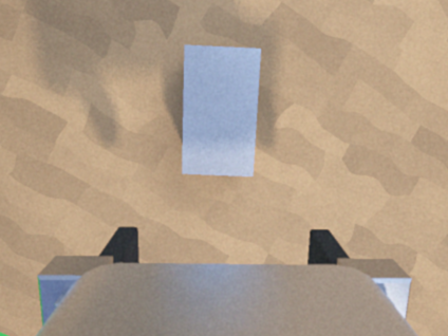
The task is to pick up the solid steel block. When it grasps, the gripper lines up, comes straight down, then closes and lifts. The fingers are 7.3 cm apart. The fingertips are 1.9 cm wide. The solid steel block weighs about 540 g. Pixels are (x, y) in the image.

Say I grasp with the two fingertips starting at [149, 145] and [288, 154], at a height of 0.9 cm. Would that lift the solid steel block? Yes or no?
Yes
